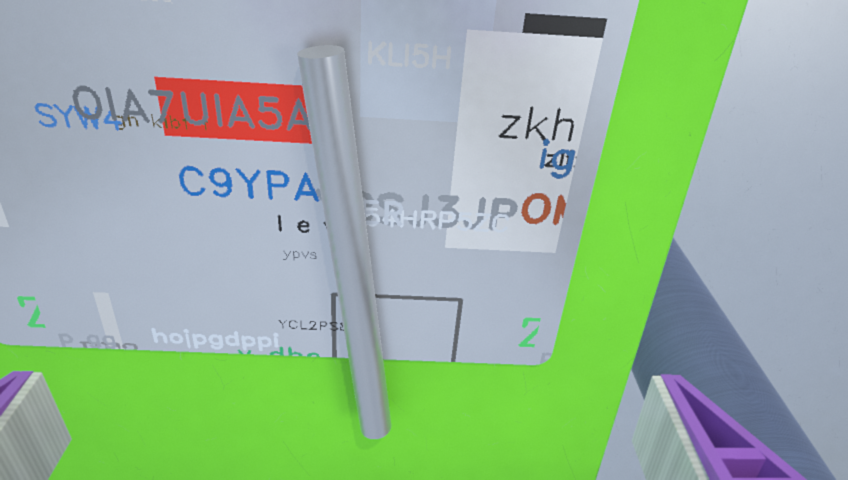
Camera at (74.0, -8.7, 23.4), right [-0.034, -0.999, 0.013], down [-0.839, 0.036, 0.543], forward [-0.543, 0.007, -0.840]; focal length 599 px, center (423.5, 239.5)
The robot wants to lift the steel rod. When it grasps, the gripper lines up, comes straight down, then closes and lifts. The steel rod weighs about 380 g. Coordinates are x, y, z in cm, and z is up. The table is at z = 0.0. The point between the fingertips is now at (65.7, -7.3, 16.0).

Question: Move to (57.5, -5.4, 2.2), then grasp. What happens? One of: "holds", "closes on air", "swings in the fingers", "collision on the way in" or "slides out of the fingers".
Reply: closes on air
